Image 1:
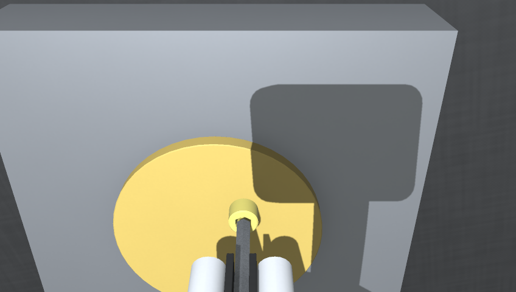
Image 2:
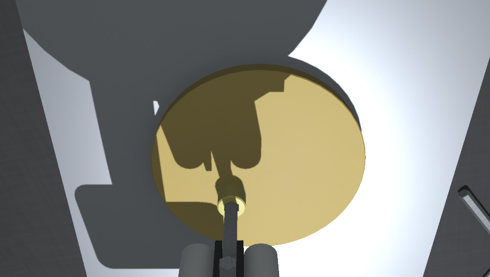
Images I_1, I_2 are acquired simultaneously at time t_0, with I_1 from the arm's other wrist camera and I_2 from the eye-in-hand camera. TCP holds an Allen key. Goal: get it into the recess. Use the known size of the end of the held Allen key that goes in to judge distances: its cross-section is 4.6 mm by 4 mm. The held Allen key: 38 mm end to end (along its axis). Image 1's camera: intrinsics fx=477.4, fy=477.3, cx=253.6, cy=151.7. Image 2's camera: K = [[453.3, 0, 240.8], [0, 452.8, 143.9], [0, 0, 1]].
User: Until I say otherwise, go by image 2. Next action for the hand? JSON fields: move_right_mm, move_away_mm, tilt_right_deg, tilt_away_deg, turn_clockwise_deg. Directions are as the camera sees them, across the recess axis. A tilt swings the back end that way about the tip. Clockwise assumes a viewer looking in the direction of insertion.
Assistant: {"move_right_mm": 0.1, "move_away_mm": 0.2, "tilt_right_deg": 0, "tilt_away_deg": 0, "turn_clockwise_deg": 0}
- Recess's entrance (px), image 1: [243, 223]
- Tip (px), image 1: [243, 224]
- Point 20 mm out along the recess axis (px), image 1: [241, 270]
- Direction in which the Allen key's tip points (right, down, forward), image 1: [0.00, -0.52, 0.86]
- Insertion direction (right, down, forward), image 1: [0.00, -0.51, 0.86]
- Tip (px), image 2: [231, 207]
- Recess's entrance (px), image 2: [231, 207]
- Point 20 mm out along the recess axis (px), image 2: [230, 252]
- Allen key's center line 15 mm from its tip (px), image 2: [230, 240]
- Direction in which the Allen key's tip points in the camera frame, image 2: [0.00, -0.52, 0.85]
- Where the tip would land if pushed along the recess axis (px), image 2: [231, 207]
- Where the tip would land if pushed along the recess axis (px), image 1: [243, 223]
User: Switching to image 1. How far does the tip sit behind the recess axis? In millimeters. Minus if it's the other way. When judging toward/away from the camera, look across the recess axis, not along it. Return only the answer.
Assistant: 0.2
